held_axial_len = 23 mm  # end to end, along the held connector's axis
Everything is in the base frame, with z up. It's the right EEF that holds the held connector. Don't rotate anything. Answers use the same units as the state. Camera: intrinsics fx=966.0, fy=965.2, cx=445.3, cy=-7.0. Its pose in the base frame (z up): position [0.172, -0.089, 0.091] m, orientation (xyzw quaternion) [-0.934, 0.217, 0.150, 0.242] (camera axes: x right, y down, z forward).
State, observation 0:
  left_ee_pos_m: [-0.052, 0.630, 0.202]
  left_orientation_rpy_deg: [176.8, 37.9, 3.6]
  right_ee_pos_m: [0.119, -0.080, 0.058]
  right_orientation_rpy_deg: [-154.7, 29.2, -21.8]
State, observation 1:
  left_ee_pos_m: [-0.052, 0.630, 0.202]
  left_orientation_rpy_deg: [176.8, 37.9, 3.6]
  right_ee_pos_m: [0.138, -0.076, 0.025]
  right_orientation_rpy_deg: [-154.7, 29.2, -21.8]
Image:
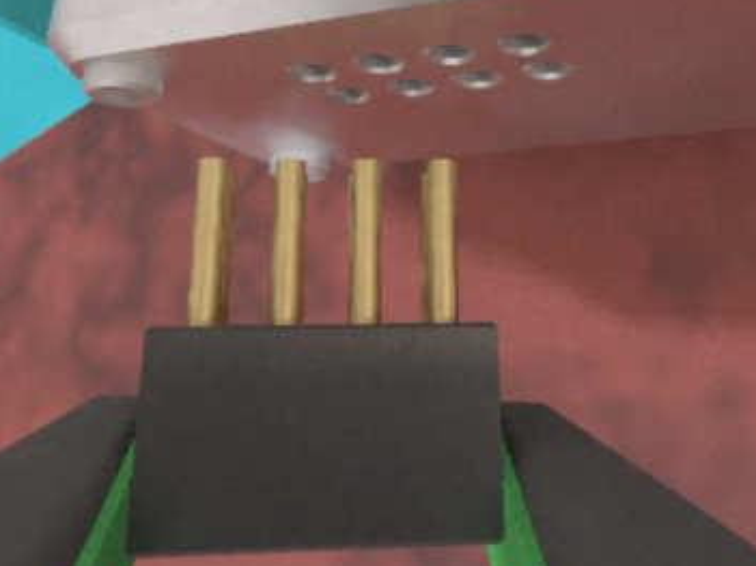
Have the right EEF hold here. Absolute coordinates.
[0.138, -0.076, 0.025]

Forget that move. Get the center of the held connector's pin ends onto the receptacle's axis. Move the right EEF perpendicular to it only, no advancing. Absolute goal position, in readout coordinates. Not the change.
[0.146, -0.079, 0.027]
